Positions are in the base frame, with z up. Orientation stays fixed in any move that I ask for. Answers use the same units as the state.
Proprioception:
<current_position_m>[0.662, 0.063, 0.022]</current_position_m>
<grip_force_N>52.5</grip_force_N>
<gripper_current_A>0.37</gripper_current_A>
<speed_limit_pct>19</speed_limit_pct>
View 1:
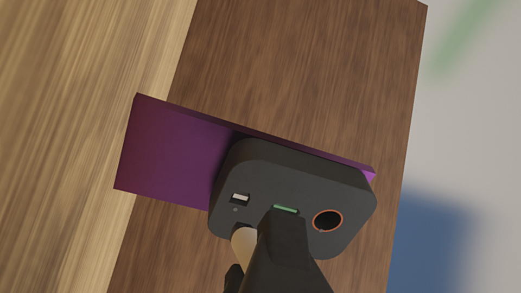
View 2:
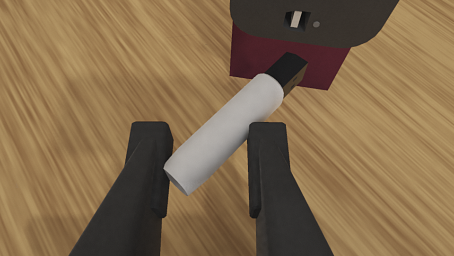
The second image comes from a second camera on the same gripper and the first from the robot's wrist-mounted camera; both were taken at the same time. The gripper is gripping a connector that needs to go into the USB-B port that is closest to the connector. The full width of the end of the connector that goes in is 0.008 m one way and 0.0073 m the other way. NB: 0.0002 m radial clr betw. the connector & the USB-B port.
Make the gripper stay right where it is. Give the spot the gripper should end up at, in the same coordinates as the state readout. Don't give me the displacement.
[0.662, 0.063, 0.022]

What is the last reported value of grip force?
52.5 N
